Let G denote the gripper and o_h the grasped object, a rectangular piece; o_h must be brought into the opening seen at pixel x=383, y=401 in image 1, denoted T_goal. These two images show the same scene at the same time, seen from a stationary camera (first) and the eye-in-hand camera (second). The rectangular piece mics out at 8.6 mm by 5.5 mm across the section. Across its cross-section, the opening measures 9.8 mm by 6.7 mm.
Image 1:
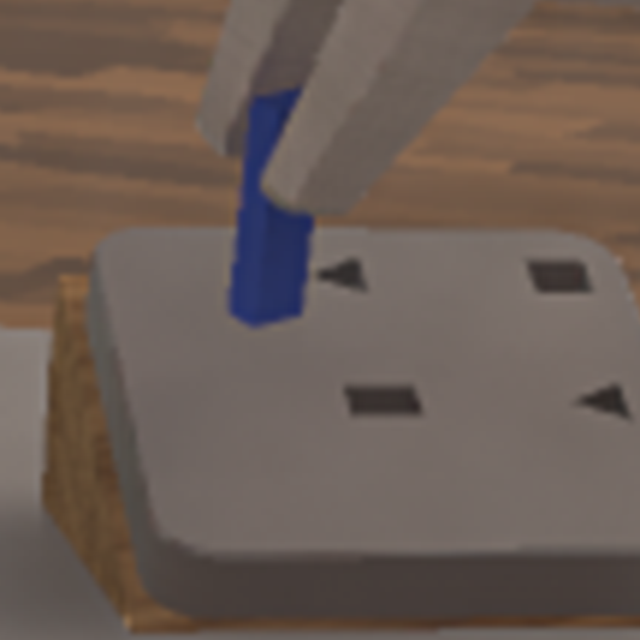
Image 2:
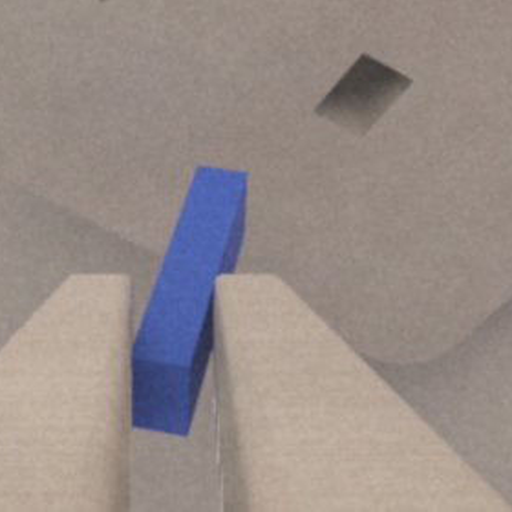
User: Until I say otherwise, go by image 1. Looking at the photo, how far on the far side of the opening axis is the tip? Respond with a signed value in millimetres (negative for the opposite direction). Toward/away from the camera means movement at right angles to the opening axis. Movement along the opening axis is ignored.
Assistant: 4.0

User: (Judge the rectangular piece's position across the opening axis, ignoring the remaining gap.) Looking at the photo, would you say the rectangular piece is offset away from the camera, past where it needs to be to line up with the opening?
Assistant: Yes

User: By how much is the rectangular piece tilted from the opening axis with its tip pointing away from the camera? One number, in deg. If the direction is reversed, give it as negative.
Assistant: -9

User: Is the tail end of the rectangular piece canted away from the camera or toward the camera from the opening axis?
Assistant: away

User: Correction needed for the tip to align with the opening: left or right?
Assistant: right

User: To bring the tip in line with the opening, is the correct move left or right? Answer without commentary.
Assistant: right

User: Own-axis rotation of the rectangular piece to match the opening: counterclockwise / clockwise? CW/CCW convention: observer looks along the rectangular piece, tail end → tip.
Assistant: clockwise

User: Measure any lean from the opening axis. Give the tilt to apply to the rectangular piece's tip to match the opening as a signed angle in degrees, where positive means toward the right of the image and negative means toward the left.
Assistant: -2°
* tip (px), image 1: (264, 314)
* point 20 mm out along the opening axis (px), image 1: (403, 270)
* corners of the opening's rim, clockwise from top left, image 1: (342, 386), (414, 386), (423, 416), (351, 415)
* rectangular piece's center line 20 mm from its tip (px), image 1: (281, 171)
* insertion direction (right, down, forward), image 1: [-0.15, 0.92, 0.37]
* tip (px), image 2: (221, 200)
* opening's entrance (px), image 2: (362, 96)
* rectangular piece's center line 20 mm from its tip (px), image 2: (182, 322)
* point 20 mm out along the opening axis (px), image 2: (369, 221)
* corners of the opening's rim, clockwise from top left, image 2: (363, 52), (414, 80), (362, 138), (312, 111)
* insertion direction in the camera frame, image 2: [0.10, -0.56, 0.82]
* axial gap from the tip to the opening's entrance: 7.9 mm
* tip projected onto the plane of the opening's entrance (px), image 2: (225, 153)
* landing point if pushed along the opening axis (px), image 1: (257, 366)
